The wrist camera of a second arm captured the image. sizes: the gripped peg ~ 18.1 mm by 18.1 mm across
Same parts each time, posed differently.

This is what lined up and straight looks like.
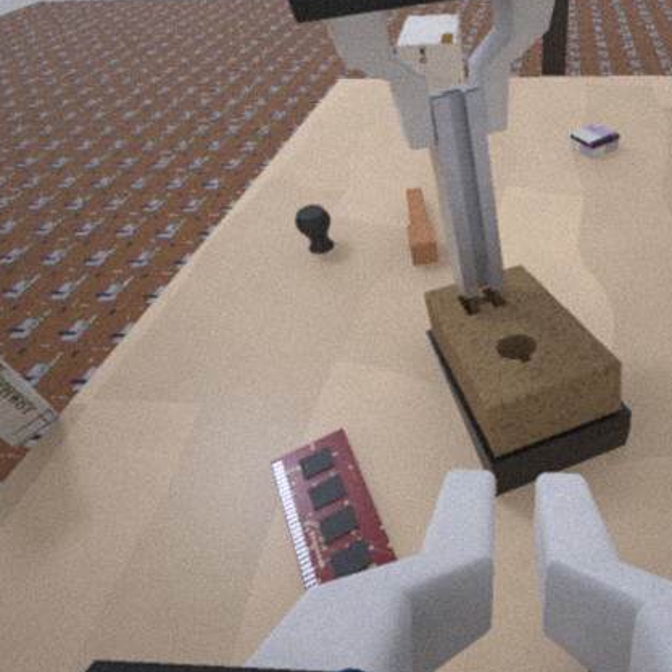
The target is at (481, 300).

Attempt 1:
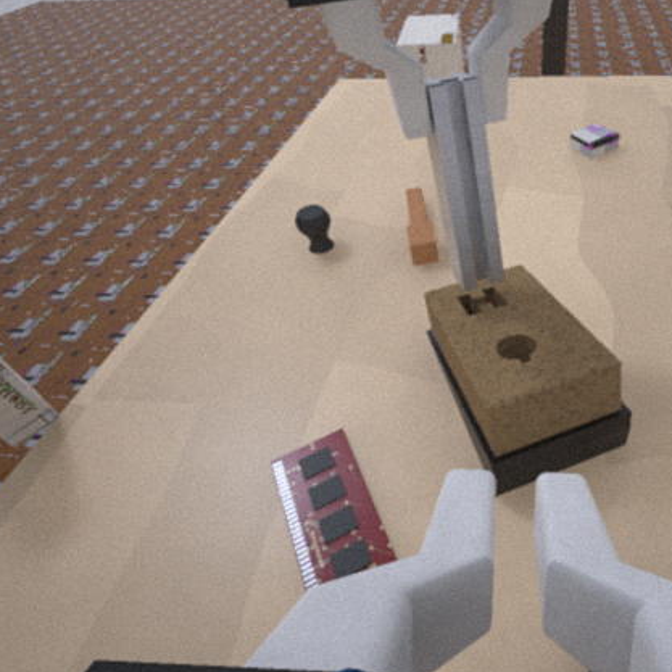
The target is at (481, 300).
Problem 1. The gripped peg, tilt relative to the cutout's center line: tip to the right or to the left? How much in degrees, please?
0°
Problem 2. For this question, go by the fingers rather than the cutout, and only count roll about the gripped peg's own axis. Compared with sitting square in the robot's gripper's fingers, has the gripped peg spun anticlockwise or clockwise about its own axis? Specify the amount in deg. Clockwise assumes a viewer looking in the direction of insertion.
anticlockwise, 2°
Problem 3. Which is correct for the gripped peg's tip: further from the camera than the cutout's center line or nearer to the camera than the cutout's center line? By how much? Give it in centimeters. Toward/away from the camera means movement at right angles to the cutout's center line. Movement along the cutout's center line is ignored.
further, 0.01 cm
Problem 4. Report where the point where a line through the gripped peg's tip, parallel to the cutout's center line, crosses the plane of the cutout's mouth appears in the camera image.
(481, 300)

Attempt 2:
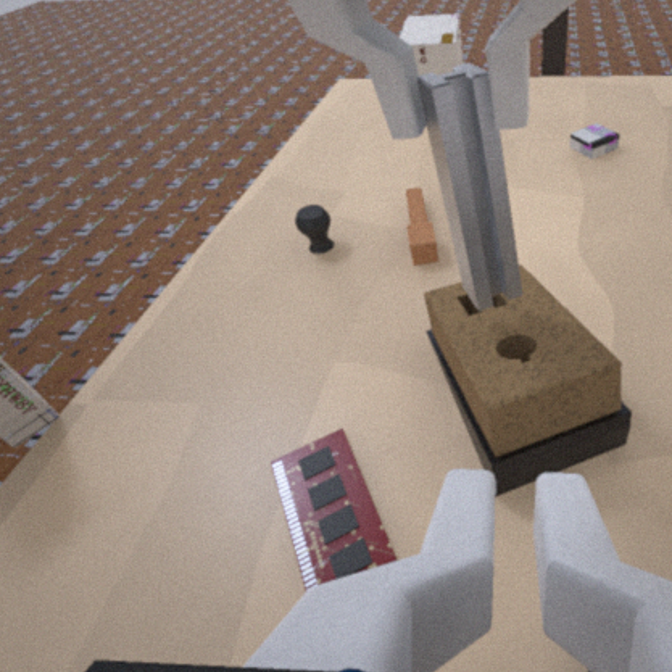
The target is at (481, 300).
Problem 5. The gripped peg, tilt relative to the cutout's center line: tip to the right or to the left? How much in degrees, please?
right, 2°
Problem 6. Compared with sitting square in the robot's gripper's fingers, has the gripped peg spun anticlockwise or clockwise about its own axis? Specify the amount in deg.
anticlockwise, 29°
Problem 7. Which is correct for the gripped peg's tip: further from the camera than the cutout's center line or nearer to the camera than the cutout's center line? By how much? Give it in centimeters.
nearer, 2.32 cm
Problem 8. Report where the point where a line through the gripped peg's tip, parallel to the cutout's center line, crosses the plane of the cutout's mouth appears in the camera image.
(497, 327)

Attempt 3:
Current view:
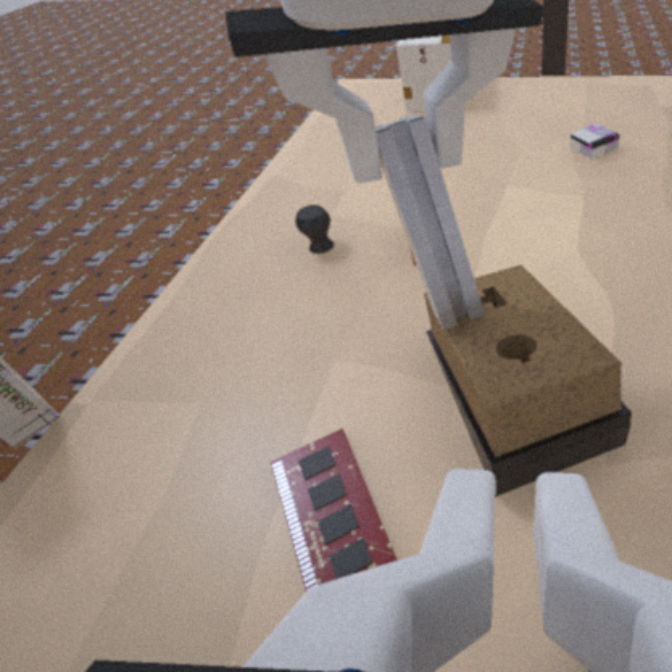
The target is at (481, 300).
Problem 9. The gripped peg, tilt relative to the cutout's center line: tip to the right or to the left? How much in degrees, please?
right, 7°
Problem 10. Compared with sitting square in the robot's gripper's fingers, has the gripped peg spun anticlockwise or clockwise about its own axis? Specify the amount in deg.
clockwise, 3°
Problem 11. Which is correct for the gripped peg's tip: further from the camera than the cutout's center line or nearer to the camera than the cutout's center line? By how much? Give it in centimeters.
nearer, 1.18 cm
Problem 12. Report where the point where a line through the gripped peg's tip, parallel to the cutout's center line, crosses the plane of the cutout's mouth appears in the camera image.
(459, 318)

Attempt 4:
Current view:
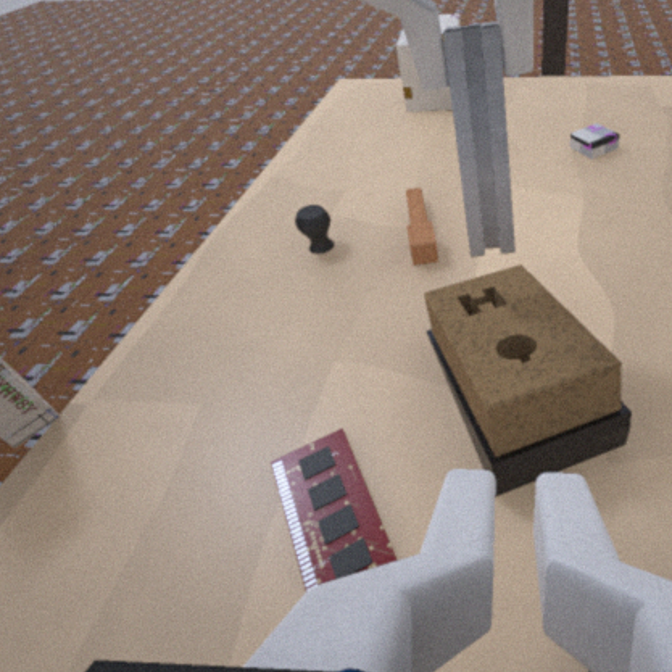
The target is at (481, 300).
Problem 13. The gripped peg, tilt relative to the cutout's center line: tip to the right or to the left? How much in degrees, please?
left, 2°
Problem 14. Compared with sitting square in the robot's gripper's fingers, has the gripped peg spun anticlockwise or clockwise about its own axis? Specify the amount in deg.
0°
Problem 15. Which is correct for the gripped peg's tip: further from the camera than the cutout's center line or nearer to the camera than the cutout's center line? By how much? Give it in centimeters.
nearer, 0.26 cm
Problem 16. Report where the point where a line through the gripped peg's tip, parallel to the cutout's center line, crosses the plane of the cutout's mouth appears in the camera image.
(499, 301)

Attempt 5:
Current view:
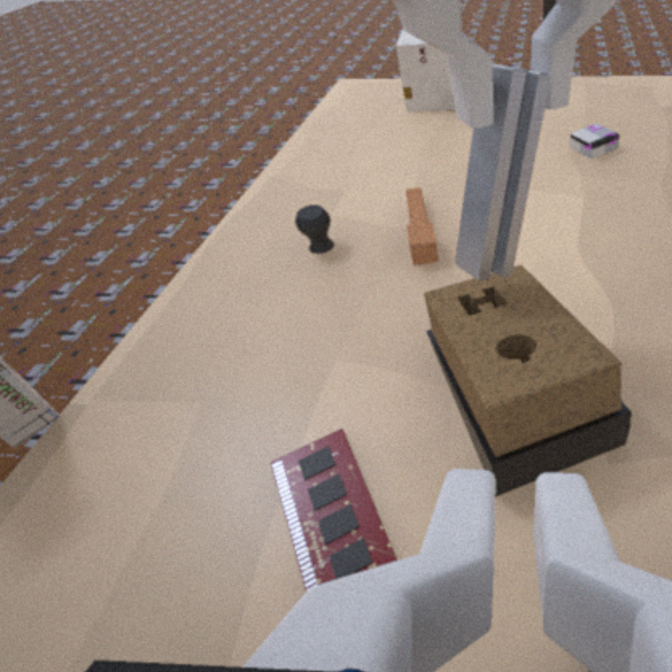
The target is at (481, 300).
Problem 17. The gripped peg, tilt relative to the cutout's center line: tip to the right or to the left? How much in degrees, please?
left, 17°
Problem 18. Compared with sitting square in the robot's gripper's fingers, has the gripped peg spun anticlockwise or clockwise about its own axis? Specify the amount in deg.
anticlockwise, 10°
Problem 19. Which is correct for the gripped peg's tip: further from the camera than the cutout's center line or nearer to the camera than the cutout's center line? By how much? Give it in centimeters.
further, 0.07 cm
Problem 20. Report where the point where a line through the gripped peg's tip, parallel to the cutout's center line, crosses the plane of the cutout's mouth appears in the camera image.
(487, 299)
